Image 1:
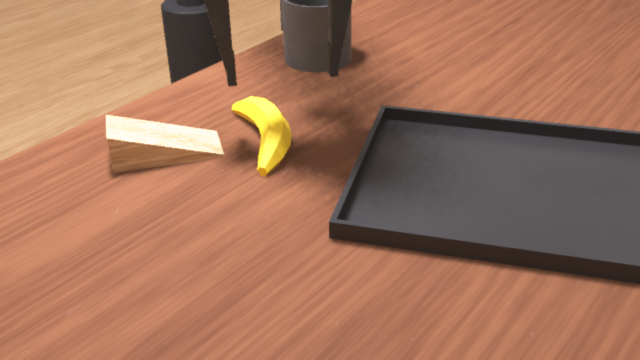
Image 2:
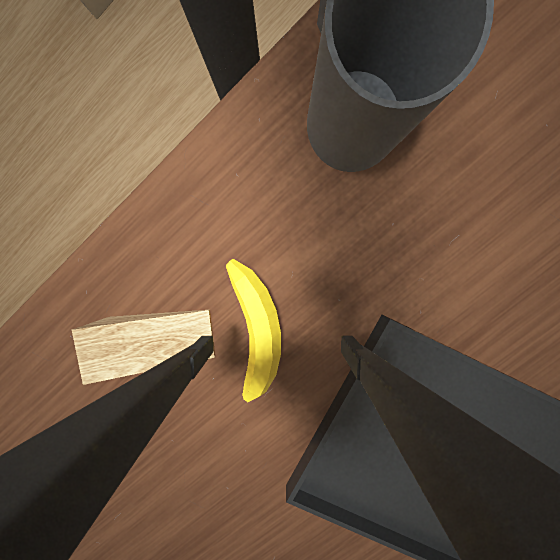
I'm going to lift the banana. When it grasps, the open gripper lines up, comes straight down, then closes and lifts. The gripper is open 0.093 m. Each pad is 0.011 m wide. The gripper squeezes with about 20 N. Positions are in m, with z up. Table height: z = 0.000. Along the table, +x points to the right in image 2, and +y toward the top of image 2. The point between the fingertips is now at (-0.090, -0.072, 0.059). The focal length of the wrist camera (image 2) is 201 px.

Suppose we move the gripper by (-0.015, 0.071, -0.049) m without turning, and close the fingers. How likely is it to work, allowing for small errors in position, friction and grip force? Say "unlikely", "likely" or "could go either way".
unlikely

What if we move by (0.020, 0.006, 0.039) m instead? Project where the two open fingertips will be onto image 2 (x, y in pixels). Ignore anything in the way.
(225, 364) and (401, 365)

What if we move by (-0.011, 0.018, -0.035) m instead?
(214, 308) and (318, 307)

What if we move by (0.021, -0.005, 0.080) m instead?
(195, 459) and (473, 462)

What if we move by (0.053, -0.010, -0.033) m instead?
(285, 339) and (390, 339)

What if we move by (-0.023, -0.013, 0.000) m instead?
(183, 360) and (308, 361)

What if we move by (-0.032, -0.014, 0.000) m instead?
(171, 361) and (296, 362)

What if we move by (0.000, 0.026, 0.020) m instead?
(200, 317) and (351, 317)

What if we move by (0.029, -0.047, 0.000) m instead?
(253, 403) and (377, 404)
